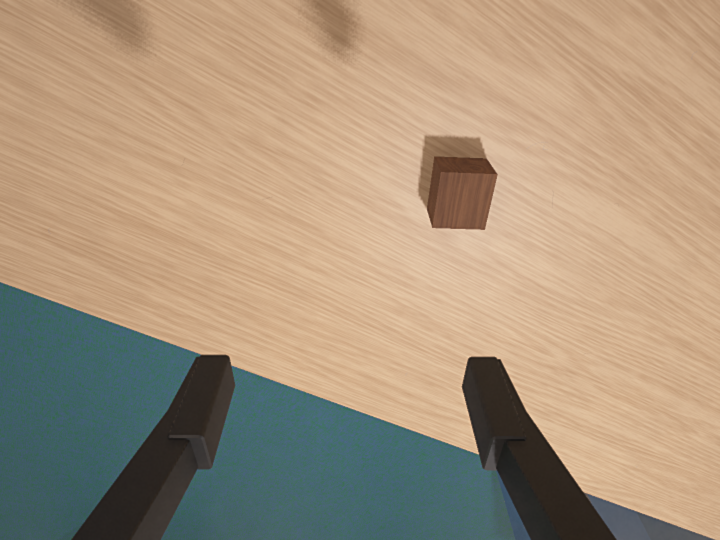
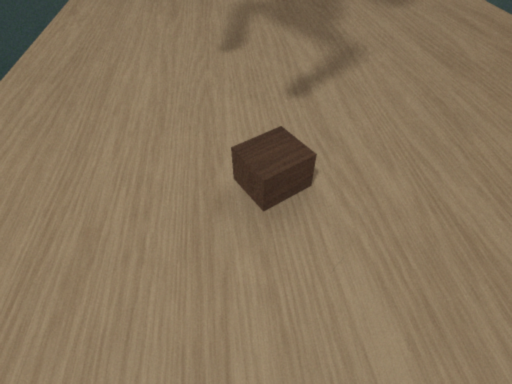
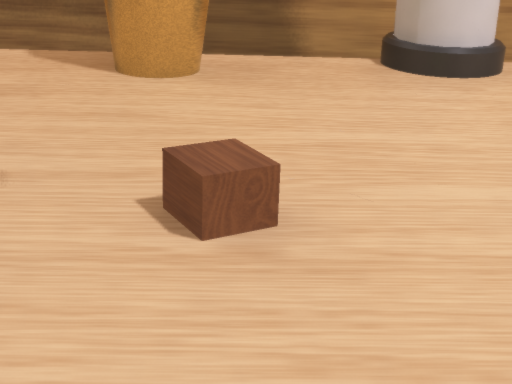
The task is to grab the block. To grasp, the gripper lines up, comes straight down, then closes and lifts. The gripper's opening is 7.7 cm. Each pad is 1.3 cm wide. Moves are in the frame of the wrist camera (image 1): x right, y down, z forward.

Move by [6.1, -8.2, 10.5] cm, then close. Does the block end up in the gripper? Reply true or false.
true
